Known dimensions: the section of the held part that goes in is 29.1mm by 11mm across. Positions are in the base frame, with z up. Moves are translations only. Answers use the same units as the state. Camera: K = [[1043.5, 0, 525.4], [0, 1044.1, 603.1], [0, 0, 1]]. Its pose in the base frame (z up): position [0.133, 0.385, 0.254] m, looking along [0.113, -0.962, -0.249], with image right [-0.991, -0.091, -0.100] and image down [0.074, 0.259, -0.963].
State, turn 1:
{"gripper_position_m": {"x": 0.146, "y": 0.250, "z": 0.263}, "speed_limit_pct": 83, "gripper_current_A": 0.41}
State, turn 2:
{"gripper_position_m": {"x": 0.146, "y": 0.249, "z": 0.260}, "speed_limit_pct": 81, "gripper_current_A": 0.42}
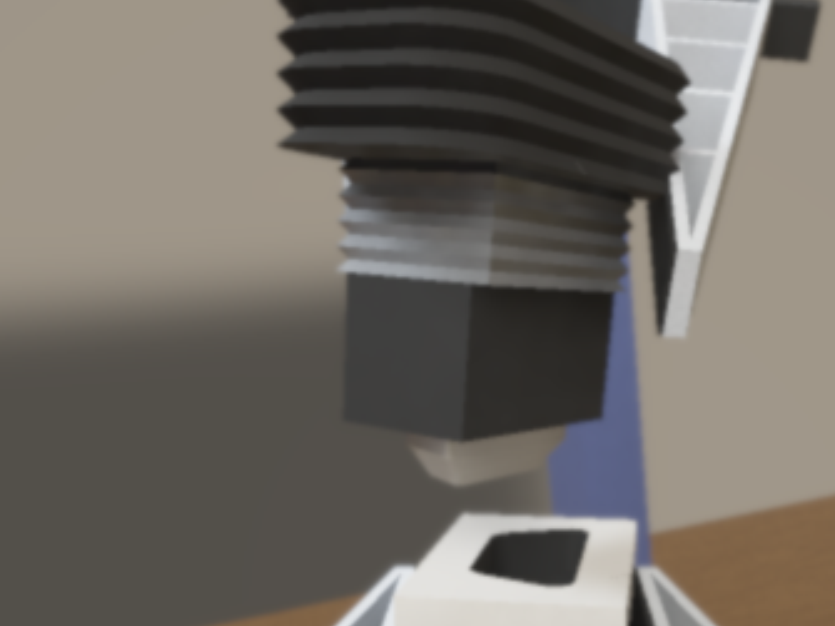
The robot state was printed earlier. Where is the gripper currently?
{"x": 0.146, "y": 0.249, "z": 0.260}
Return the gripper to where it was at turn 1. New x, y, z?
{"x": 0.146, "y": 0.250, "z": 0.263}
